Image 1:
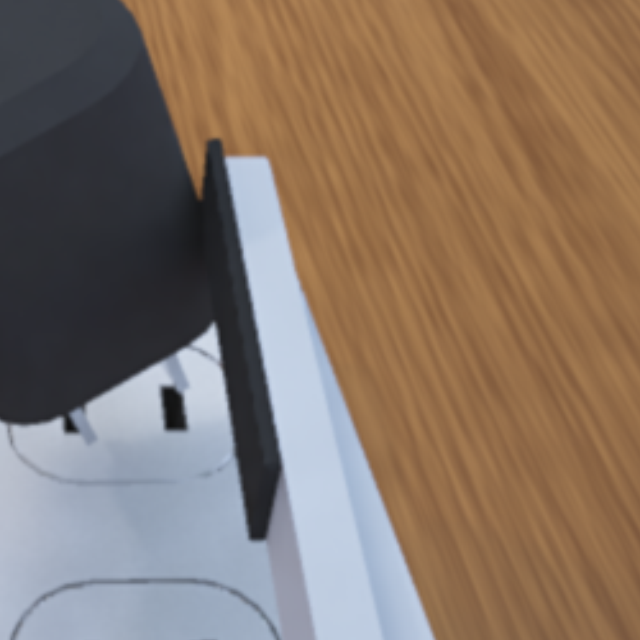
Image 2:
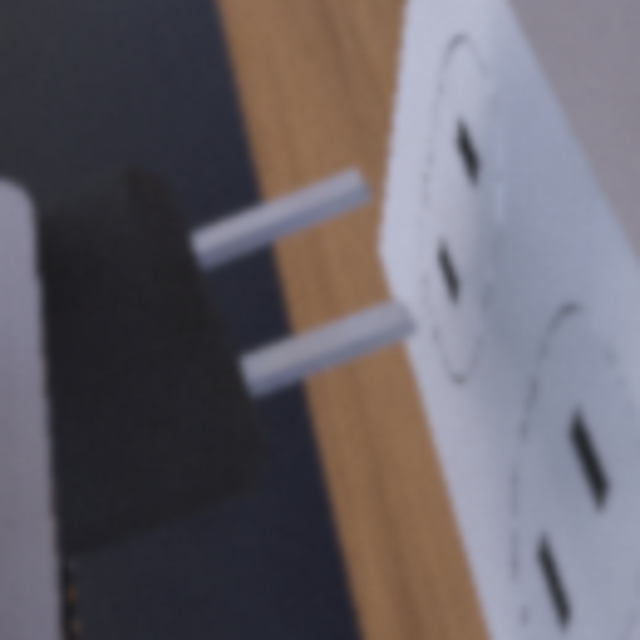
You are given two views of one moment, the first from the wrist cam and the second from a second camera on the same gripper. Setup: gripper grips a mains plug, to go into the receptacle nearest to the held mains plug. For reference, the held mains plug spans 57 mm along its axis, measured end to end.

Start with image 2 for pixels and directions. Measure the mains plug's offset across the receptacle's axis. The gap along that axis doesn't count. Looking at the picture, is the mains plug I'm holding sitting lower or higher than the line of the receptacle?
lower
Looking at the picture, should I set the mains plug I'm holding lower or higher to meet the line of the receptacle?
higher
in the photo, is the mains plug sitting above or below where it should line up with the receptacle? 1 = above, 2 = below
2
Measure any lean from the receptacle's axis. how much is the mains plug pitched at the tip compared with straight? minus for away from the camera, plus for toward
+6°
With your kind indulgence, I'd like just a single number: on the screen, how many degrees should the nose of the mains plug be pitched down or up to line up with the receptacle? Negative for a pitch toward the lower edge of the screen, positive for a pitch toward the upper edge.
-18°
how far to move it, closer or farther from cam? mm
farther, 3.6 mm
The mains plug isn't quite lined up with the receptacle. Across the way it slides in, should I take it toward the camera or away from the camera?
away
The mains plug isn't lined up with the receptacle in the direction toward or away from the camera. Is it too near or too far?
Too near
